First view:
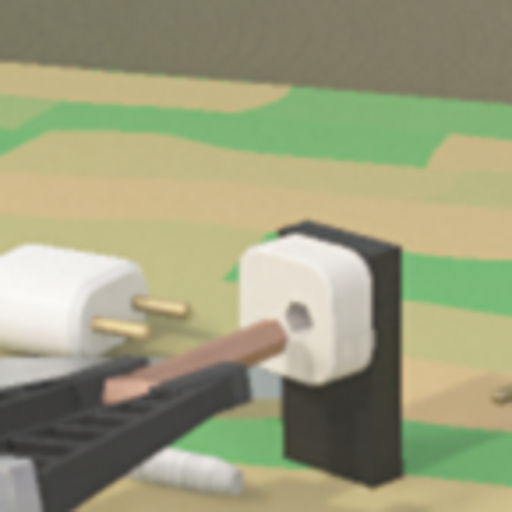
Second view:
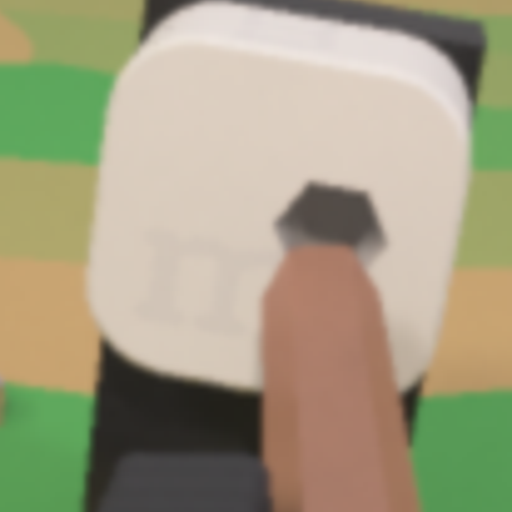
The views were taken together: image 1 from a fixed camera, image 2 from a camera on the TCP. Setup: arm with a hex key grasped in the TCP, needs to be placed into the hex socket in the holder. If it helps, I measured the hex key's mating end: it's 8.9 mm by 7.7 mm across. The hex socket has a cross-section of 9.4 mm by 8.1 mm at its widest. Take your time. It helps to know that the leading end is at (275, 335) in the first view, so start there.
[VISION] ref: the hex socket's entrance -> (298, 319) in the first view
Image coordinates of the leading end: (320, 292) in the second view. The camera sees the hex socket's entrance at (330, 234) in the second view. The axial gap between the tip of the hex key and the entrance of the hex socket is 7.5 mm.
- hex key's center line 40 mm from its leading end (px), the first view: (155, 386)
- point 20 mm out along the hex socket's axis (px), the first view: (233, 341)
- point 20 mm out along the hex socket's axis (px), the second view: (309, 332)
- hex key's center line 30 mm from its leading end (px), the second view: (339, 484)
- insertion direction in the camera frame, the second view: [0.01, -0.18, 0.98]
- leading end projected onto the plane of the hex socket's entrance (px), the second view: (328, 257)
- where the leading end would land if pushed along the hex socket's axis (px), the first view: (299, 327)
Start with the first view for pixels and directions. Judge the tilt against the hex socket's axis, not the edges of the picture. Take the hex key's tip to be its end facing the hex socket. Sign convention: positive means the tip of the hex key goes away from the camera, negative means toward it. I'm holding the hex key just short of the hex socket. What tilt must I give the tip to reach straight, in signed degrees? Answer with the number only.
-6
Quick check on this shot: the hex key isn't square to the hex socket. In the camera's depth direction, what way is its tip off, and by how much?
Away from the camera, 6°
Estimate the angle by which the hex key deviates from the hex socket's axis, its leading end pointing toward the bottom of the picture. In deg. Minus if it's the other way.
-3
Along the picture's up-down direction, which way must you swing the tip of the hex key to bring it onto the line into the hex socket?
Downward
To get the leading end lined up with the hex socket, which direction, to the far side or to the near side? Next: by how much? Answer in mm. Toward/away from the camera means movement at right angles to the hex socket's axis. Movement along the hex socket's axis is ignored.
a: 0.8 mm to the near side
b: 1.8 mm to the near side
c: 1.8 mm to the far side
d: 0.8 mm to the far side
a
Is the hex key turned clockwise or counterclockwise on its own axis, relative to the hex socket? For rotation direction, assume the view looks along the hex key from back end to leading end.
counterclockwise
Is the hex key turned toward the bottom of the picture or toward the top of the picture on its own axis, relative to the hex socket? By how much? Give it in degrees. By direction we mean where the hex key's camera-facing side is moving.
up, 11 degrees
